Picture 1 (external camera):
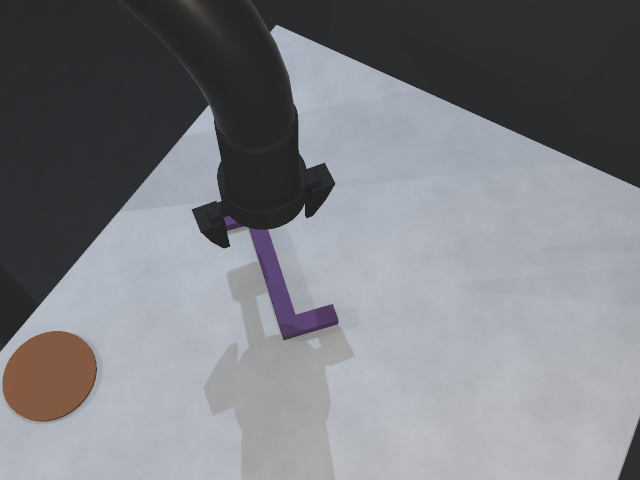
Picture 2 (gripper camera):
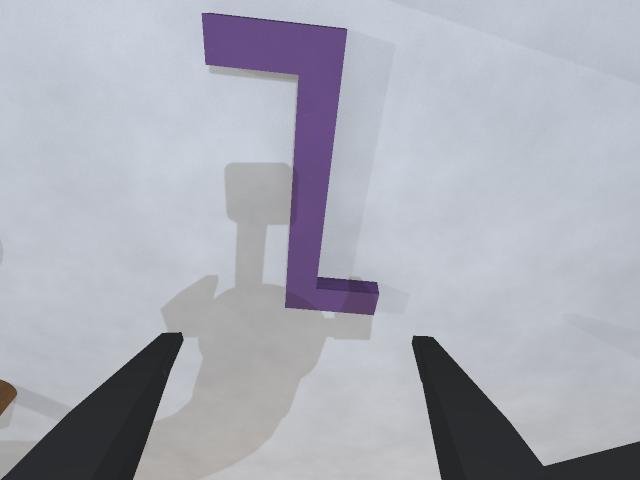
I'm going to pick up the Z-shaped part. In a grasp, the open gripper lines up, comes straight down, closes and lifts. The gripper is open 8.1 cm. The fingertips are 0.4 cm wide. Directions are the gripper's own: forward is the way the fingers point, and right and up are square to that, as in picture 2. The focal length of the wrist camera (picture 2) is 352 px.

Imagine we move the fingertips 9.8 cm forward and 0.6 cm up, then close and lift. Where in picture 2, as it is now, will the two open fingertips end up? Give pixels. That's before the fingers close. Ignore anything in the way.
(239, 196) and (380, 197)

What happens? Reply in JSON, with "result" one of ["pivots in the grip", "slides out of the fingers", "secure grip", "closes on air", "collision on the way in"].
{"result": "secure grip"}
